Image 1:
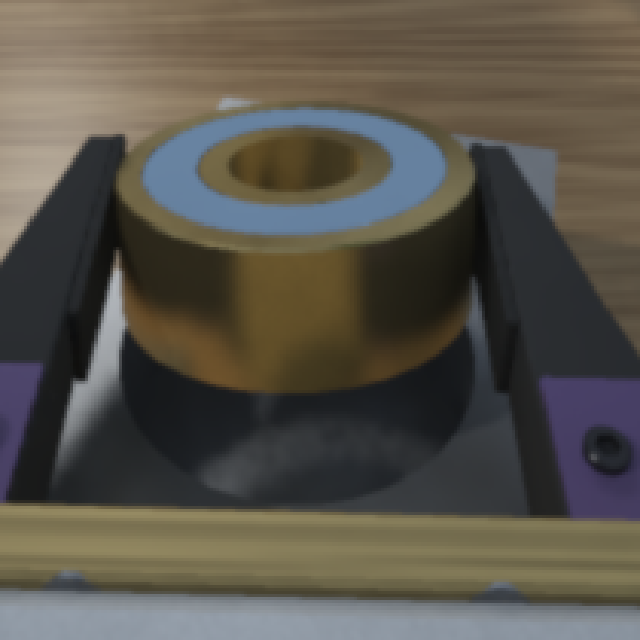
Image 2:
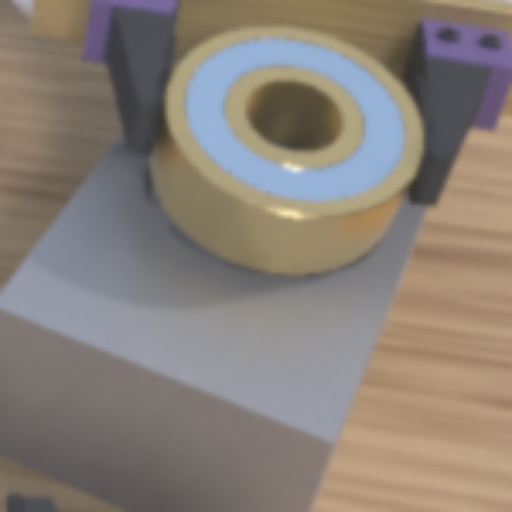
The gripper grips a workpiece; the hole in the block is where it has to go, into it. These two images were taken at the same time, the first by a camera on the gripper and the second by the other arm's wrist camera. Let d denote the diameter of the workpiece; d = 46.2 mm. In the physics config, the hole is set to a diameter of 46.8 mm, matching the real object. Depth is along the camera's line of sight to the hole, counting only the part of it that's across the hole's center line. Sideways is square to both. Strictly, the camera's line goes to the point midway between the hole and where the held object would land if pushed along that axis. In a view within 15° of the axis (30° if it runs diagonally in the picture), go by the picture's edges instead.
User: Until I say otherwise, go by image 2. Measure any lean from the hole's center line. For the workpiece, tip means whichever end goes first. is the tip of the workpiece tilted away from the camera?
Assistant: yes
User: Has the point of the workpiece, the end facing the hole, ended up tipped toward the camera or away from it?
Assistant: Away from it
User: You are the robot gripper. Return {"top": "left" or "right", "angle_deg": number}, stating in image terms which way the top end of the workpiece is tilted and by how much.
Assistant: {"top": "right", "angle_deg": 4.0}
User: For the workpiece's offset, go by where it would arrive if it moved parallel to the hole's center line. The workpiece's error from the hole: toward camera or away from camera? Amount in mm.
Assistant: Toward camera, 3.0 mm.
